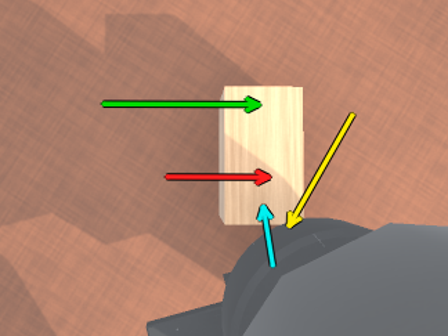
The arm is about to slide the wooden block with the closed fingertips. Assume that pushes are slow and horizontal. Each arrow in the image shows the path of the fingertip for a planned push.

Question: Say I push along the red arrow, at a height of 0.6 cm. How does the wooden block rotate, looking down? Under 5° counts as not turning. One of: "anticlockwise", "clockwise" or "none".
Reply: anticlockwise
